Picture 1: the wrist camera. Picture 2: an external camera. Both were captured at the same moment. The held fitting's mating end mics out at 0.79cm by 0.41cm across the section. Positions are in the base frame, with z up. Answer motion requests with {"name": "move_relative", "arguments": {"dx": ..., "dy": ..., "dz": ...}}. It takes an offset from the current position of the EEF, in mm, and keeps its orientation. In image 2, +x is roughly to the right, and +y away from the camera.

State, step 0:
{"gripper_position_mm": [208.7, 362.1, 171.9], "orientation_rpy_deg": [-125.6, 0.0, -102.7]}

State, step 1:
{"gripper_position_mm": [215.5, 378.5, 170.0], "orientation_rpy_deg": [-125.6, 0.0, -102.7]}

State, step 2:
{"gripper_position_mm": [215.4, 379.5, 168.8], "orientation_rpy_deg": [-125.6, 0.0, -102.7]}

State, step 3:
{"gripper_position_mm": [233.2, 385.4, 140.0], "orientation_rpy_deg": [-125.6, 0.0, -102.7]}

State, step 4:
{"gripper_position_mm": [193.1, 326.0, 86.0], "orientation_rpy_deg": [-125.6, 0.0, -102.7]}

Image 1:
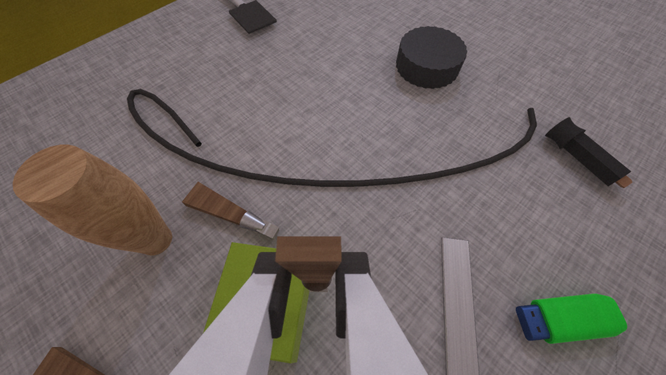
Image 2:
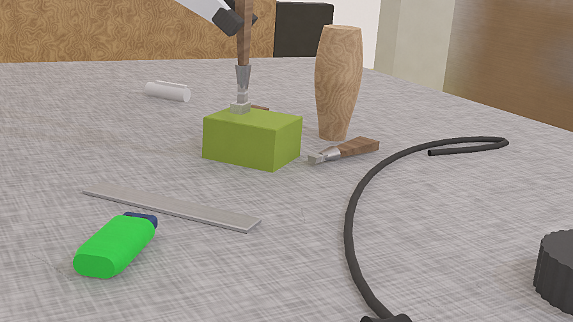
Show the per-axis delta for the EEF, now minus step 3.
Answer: [-40.1, -59.4, -54.0]
